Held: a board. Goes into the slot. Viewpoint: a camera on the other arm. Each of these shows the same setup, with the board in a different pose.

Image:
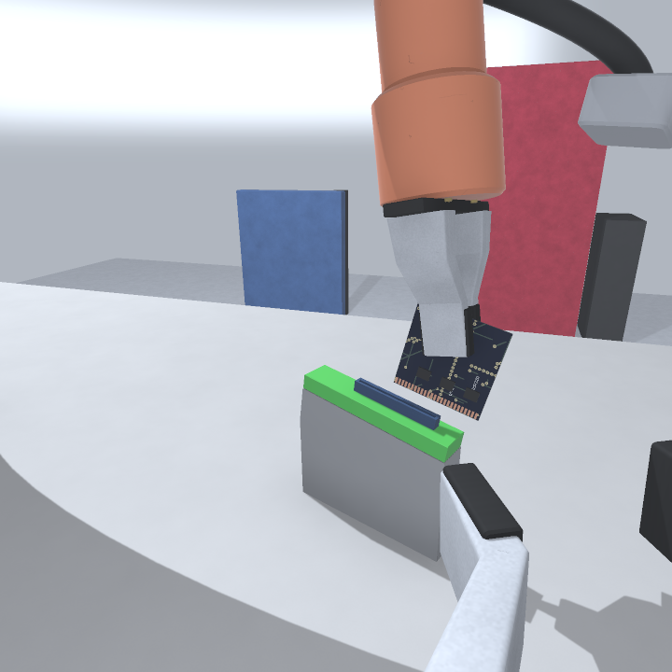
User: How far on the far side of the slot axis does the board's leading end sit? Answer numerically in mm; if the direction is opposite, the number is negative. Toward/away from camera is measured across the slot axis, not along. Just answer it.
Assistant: -4.0

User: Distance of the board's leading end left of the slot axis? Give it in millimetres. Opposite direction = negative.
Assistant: -21.6

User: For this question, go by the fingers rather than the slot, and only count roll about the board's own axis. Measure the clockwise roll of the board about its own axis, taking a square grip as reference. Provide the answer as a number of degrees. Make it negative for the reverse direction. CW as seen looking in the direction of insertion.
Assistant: -6
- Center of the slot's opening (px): [396, 397]
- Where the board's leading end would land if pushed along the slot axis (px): [432, 409]
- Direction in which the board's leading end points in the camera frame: [-0.22, 0.90, 0.39]
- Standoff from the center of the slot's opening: 5.9 mm

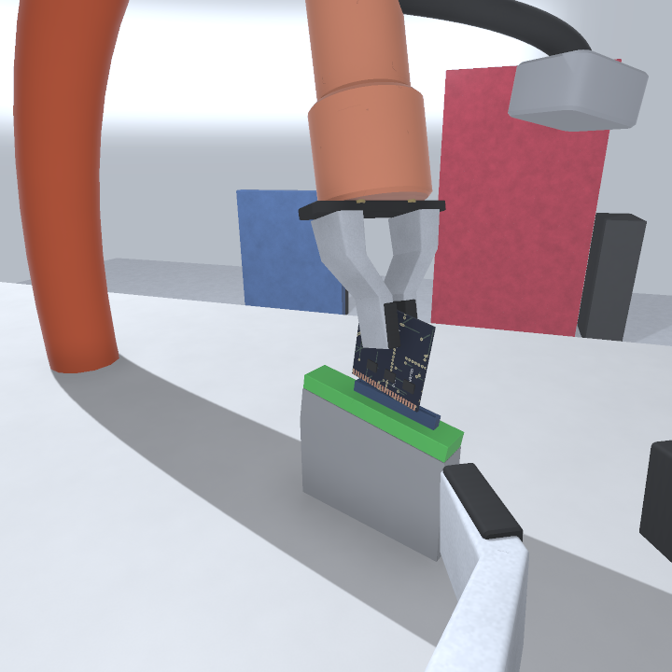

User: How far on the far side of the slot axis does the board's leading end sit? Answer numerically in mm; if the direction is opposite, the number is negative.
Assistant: 3.5

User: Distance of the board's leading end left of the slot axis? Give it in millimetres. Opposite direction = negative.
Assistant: 7.9

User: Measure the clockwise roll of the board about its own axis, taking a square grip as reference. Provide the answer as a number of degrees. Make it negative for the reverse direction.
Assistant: -11
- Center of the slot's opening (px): [396, 397]
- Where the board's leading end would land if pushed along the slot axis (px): [383, 391]
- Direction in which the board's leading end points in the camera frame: [-0.10, 0.90, 0.42]
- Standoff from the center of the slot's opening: 0.2 mm

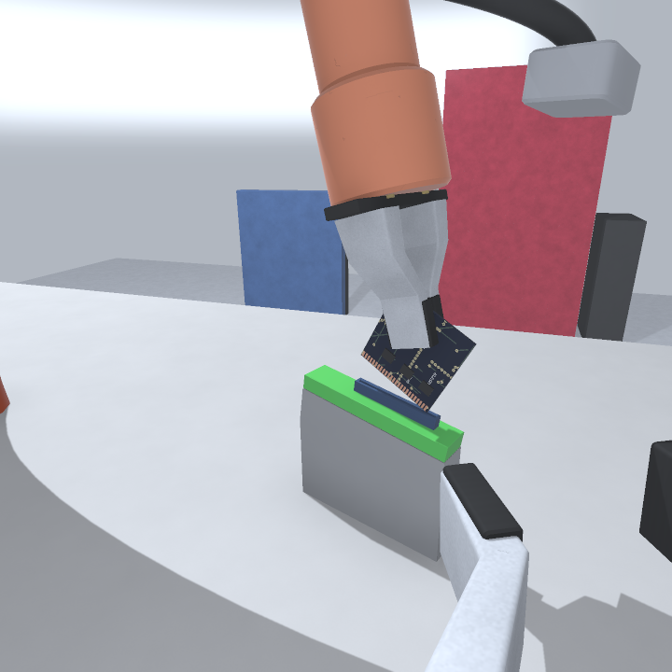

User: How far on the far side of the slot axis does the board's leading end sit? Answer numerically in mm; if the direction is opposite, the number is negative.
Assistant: 1.4

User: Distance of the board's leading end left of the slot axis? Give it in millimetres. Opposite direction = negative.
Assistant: 3.1

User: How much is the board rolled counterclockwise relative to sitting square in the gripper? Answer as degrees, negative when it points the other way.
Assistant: 0
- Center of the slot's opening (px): [396, 397]
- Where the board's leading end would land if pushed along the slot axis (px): [390, 395]
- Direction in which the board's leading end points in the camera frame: [-0.36, 0.74, 0.57]
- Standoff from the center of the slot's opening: 8.6 mm

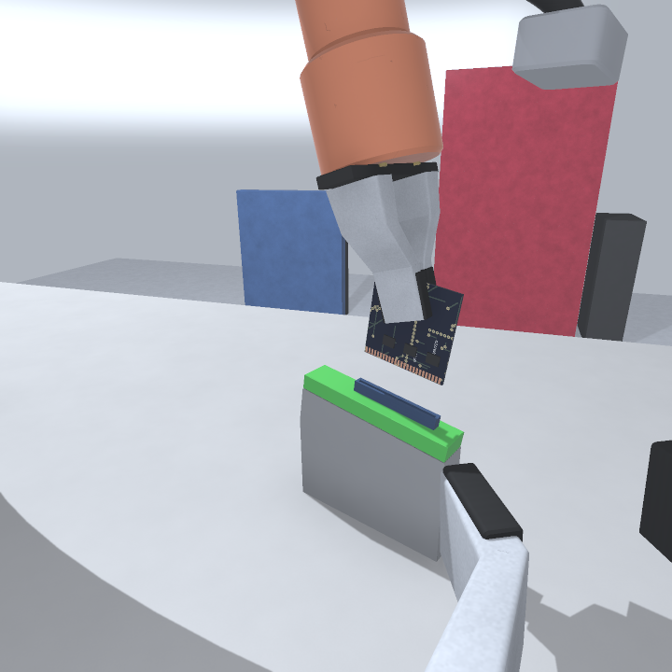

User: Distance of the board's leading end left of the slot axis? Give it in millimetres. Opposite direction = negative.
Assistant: -0.2

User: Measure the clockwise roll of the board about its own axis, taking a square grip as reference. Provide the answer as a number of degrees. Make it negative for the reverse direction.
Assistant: 3
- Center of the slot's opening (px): [396, 397]
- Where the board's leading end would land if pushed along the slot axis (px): [396, 397]
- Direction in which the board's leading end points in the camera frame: [-0.10, 0.90, 0.43]
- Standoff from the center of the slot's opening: 19.9 mm

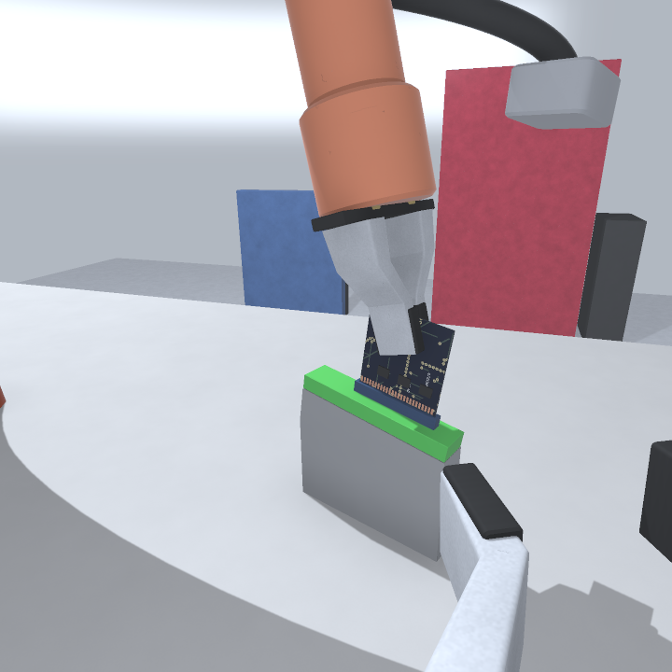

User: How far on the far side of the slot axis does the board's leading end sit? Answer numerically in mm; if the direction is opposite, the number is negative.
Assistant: 0.0

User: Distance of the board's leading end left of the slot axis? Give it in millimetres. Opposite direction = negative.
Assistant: 0.0

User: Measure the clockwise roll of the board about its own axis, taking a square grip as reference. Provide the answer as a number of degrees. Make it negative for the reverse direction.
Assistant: 0
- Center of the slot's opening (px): [396, 397]
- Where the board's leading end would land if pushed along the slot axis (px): [396, 397]
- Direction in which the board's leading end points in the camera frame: [-0.10, 0.90, 0.42]
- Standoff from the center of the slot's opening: 0.2 mm

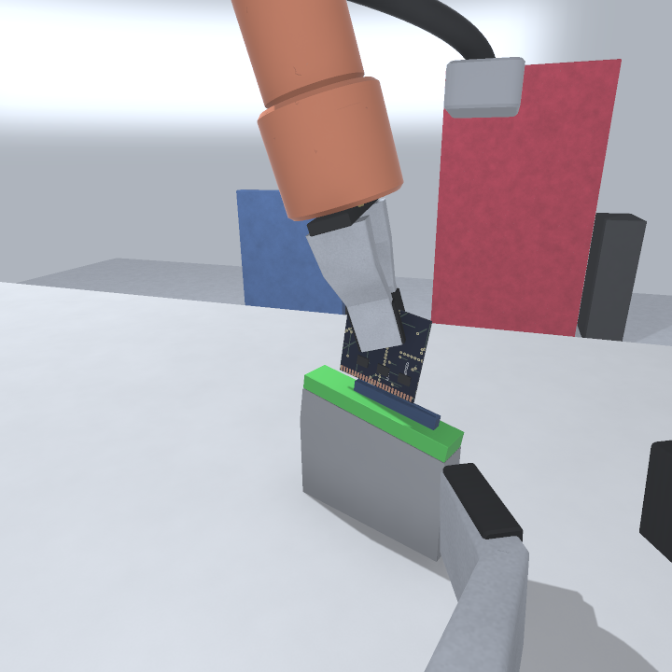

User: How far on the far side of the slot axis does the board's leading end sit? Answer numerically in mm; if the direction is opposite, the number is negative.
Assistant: 7.8

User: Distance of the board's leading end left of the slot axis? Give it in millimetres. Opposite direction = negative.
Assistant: 13.1

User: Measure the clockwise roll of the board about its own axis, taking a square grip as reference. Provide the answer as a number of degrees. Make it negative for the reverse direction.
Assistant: 22
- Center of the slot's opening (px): [396, 397]
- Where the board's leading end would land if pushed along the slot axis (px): [375, 386]
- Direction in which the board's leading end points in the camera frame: [-0.11, 0.88, 0.45]
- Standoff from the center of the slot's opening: 0.8 mm

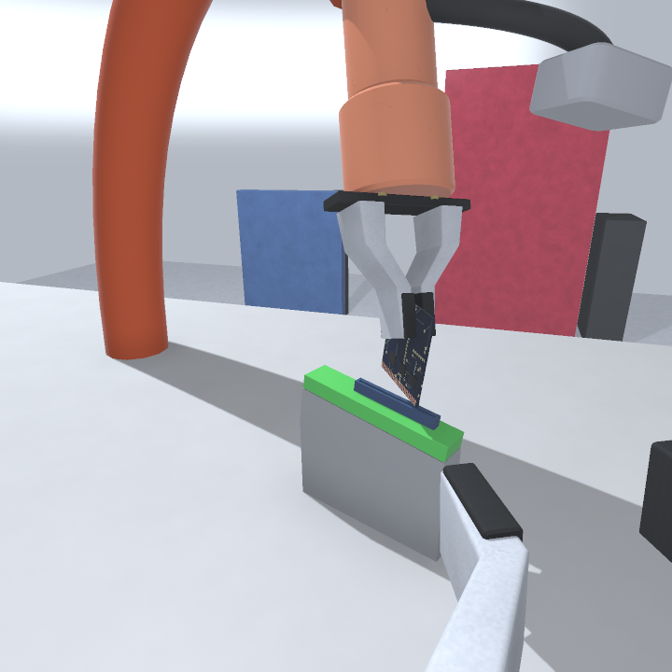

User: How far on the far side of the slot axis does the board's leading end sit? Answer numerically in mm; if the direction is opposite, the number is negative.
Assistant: 8.0

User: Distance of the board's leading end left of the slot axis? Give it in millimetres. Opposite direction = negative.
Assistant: 0.0

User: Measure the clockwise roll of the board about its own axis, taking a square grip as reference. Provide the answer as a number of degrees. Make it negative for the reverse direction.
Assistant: 8
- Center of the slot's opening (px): [396, 397]
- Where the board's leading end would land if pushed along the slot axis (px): [397, 390]
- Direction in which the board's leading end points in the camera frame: [-0.11, 0.92, 0.38]
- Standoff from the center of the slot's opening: 3.7 mm

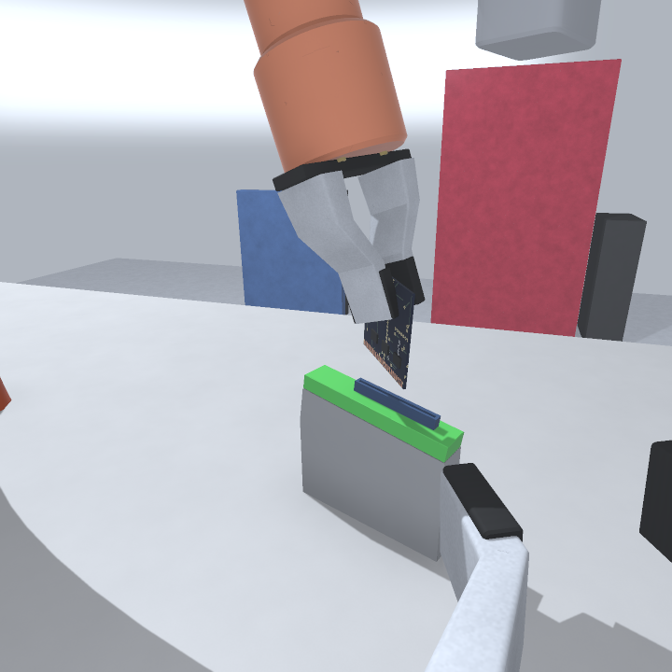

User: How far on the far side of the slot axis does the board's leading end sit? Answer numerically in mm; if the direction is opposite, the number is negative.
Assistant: -7.5

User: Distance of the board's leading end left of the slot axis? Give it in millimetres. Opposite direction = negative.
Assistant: 10.3

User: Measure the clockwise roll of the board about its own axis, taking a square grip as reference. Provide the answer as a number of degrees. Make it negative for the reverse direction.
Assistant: 31
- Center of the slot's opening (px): [396, 397]
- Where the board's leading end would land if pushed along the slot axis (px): [377, 400]
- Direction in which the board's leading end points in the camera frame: [-0.02, 0.89, 0.46]
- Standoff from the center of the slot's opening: 23.4 mm
